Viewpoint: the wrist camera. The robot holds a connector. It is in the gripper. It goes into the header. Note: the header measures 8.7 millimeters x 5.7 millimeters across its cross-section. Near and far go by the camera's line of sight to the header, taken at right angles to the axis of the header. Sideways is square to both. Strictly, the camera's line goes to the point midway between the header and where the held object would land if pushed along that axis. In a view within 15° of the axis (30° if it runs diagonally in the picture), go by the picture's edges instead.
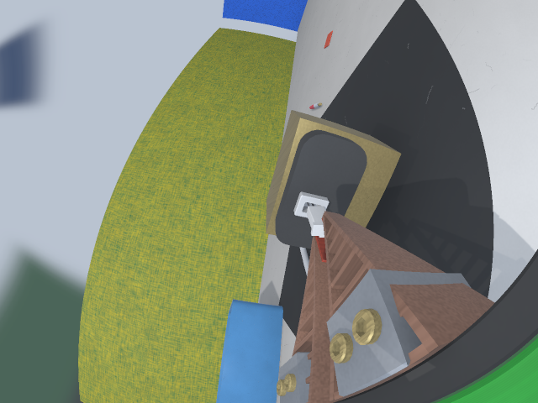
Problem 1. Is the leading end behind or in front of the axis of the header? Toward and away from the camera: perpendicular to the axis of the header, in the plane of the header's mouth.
behind

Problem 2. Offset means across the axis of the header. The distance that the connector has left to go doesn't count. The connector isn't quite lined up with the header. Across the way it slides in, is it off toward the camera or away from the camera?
away

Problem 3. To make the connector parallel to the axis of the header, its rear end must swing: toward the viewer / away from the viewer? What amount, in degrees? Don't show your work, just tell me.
away, 1°

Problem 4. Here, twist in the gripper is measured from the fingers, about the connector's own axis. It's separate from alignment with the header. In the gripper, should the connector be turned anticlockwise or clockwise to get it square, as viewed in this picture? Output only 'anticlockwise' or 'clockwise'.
clockwise

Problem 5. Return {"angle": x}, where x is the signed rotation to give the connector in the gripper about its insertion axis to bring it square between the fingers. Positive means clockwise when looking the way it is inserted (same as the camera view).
{"angle": 12}

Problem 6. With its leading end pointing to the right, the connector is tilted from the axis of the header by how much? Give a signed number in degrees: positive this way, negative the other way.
-3

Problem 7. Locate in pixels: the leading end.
[315, 210]

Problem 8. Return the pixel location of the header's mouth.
[312, 208]

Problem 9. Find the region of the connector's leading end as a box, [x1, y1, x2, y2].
[306, 205, 324, 215]

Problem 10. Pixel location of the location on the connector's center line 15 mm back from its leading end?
[323, 228]

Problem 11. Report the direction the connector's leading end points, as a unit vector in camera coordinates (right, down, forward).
[-0.03, -0.47, 0.88]

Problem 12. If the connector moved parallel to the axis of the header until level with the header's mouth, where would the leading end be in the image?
[314, 209]

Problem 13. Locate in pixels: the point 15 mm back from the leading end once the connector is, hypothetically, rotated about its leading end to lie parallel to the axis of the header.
[321, 229]
